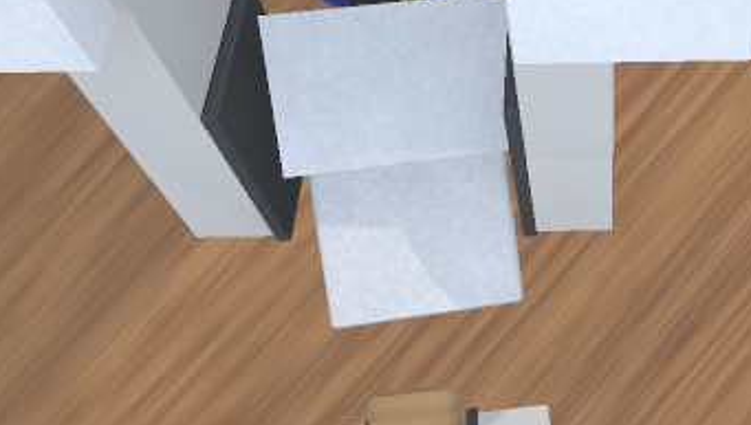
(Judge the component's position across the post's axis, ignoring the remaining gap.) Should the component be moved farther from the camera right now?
No

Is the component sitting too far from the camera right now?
Yes

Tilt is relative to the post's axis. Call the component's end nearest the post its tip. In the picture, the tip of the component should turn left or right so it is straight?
left

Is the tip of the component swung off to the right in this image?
Yes.

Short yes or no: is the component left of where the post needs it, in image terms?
No
